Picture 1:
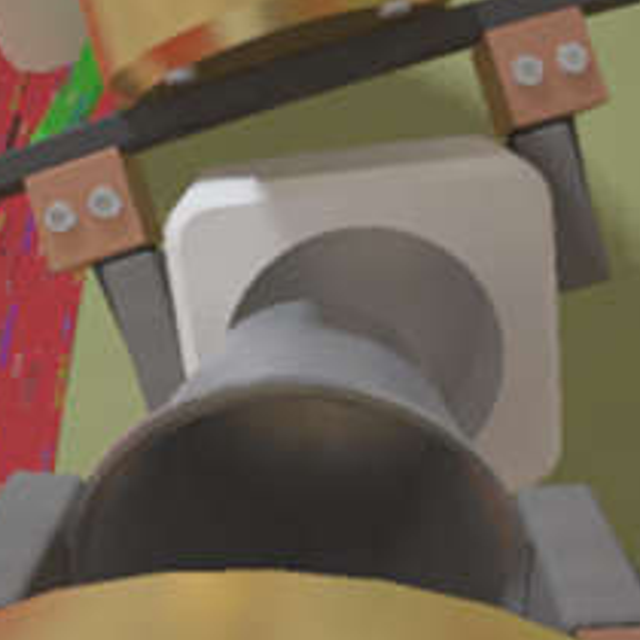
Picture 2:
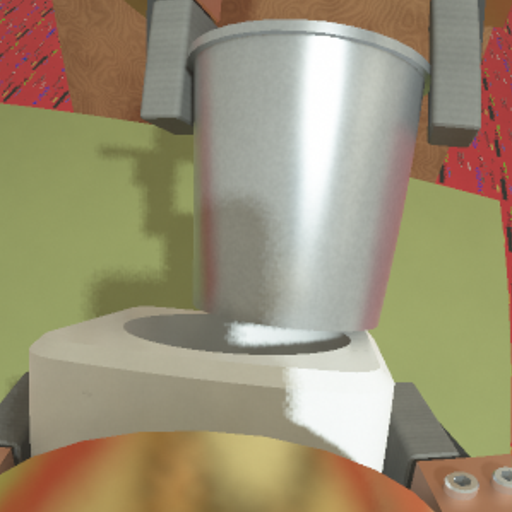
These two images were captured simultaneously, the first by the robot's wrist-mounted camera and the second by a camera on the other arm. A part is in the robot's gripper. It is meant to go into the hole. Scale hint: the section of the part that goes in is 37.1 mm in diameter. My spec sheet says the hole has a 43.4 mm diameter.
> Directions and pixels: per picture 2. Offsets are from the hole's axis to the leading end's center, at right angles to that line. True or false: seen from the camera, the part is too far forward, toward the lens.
False
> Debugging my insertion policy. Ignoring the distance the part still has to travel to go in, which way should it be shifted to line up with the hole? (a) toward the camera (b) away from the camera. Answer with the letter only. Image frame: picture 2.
a
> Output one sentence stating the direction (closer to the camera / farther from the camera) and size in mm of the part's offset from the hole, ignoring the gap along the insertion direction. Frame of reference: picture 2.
The part is 5.1 mm farther from the camera.
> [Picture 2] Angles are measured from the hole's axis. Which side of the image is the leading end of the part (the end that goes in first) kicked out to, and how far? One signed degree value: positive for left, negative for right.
3°
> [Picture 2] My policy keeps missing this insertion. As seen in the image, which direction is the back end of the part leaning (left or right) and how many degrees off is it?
Right, 3 degrees
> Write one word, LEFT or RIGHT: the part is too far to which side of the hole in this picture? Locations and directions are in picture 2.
RIGHT
